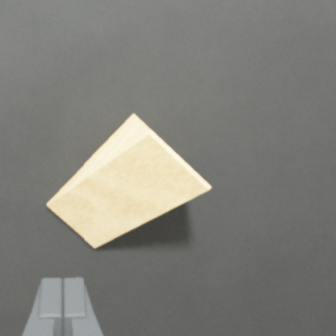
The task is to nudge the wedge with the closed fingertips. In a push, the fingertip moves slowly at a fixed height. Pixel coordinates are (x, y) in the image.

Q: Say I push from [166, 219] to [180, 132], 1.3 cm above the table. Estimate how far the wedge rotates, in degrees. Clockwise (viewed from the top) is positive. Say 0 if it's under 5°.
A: -33
